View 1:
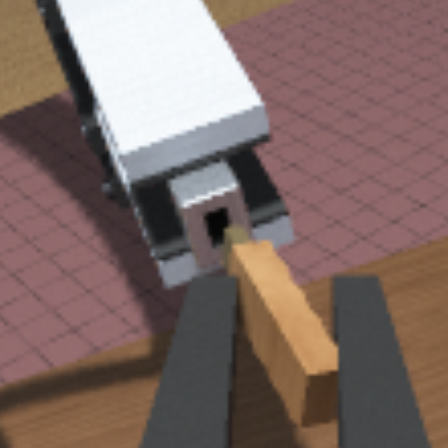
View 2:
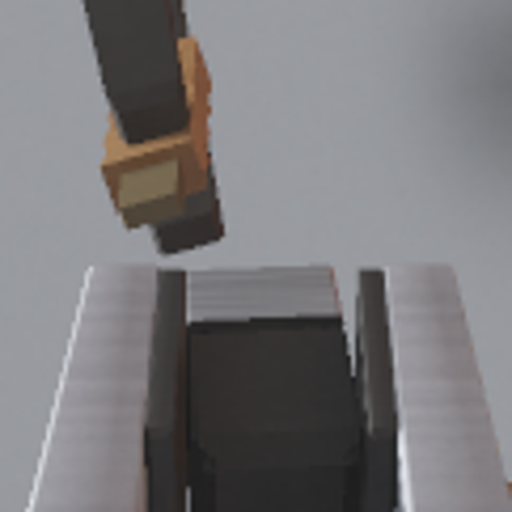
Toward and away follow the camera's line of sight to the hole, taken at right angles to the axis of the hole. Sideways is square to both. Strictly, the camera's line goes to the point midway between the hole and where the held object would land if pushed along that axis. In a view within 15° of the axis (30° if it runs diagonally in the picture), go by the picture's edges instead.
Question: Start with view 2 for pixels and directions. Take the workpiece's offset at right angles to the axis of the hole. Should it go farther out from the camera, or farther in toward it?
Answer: Farther out from the camera, 1 mm.
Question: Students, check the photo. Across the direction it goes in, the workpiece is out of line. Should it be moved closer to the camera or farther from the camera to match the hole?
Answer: Farther
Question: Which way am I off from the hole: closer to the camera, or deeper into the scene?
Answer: Closer to the camera.
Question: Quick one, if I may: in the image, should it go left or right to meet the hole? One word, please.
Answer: right
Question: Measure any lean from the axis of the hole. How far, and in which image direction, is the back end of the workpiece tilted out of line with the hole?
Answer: 3.6° to the right
